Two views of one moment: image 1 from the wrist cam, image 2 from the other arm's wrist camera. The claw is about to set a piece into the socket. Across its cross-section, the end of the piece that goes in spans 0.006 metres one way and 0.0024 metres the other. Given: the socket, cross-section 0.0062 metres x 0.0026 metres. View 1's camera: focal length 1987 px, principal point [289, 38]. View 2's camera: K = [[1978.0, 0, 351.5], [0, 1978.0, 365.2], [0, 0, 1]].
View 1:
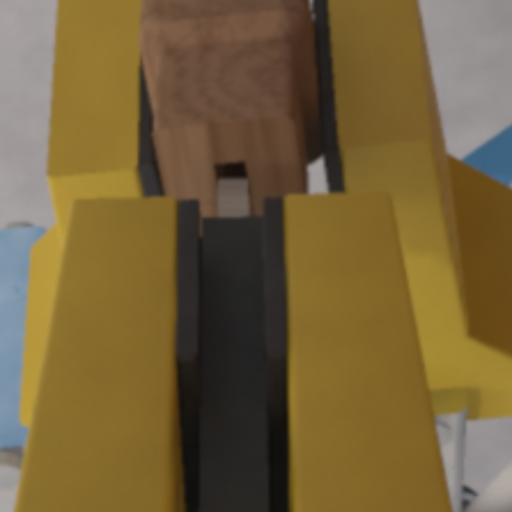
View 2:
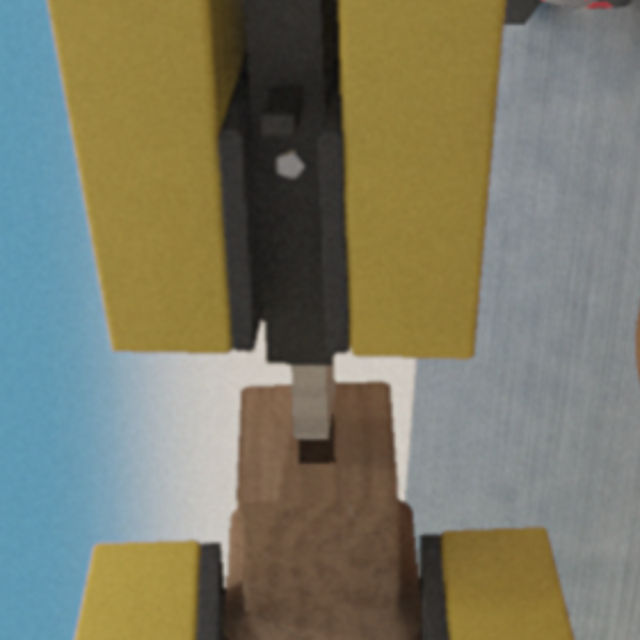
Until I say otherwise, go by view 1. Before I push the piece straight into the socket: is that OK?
Not yet. Turn the piece 6 degrees counterclockwise, as seen from its back end. Then slide it straight in.
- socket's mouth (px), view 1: [234, 190]
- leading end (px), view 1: [234, 205]
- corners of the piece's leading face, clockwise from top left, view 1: [218, 178], [248, 177], [249, 231], [220, 232]
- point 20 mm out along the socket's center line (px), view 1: [235, 377]
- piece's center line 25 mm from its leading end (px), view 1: [235, 450]
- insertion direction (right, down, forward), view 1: [-0.03, -0.63, 0.78]
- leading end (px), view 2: [315, 416]
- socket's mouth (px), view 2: [316, 438]
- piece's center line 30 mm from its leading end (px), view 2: [297, 17]
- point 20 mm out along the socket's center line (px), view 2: [305, 187]
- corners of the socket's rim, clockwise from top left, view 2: [298, 415], [334, 414], [335, 463], [298, 464]
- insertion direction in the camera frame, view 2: [0.03, 0.85, 0.53]
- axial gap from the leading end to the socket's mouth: 1.9 mm
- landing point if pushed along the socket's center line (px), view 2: [316, 437]
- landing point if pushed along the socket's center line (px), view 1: [234, 189]

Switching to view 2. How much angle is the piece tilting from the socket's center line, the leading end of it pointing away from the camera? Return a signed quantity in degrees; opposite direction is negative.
0
